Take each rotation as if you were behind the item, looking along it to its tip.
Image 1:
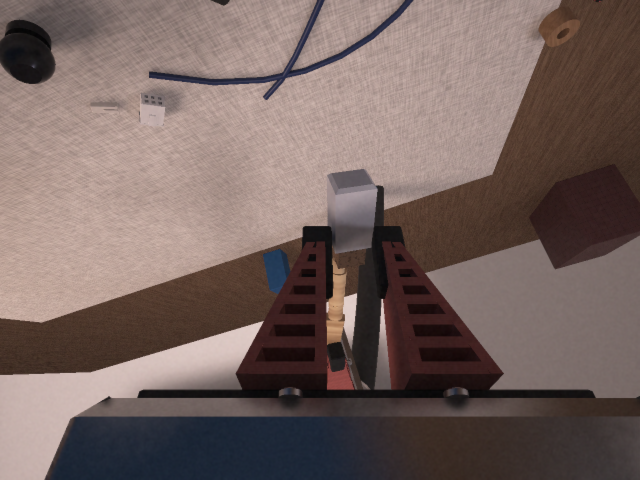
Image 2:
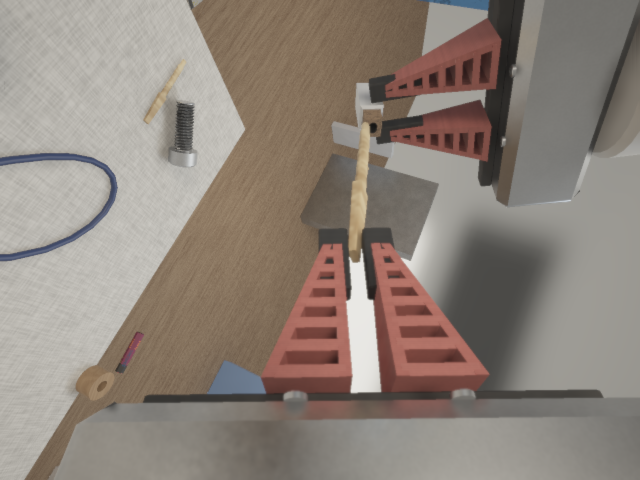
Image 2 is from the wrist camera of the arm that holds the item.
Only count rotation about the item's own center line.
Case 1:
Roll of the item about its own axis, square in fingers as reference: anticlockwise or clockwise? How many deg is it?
Anticlockwise, 18°

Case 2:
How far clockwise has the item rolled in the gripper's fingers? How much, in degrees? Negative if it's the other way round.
-18
